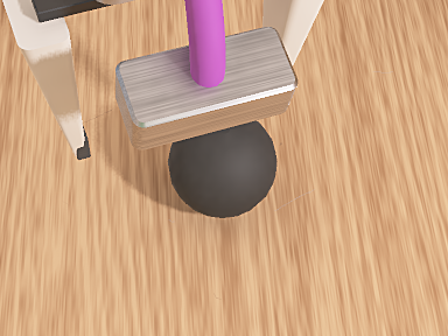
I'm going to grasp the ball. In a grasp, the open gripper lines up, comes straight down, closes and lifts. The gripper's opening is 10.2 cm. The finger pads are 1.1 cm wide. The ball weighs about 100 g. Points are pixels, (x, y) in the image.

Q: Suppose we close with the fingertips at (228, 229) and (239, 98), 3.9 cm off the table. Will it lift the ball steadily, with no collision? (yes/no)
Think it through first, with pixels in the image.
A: Way in: clear.
The fingers overlap it by 3.0 cm from their tips.
Width at the pads: 6.7 cm
Once gripped, the pads press on it about 10° from head-on.
Weight: about 100 g
Center of mass: (222, 163), 0.8 cm horizontally from the middle of where it's gripped
The pads can hold that.
Answer: yes
